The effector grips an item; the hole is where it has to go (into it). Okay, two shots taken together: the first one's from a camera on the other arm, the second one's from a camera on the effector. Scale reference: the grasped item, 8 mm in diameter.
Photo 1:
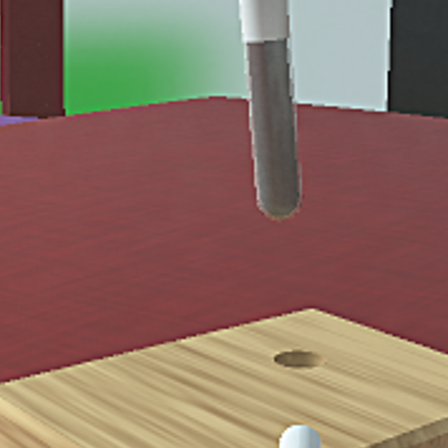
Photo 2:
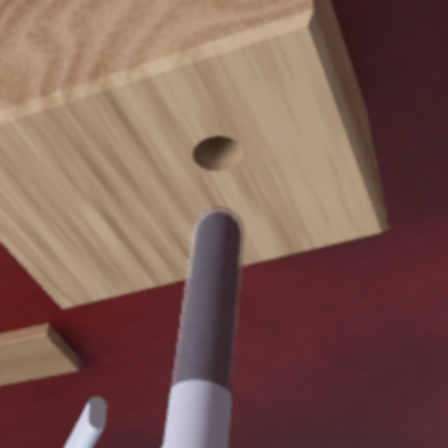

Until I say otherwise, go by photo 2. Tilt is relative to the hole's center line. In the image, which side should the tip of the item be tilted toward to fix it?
Left

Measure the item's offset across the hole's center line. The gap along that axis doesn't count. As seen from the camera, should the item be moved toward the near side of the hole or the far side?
far

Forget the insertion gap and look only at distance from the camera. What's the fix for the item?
Move it away from the camera.
